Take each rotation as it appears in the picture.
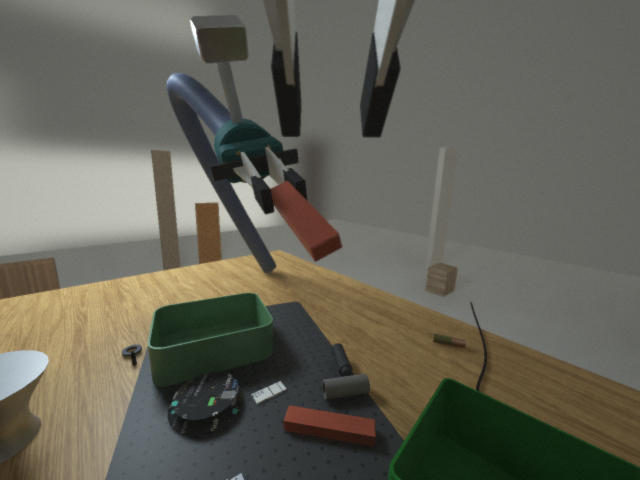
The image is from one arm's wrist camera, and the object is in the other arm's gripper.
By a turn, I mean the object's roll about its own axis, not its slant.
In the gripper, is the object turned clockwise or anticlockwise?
anticlockwise
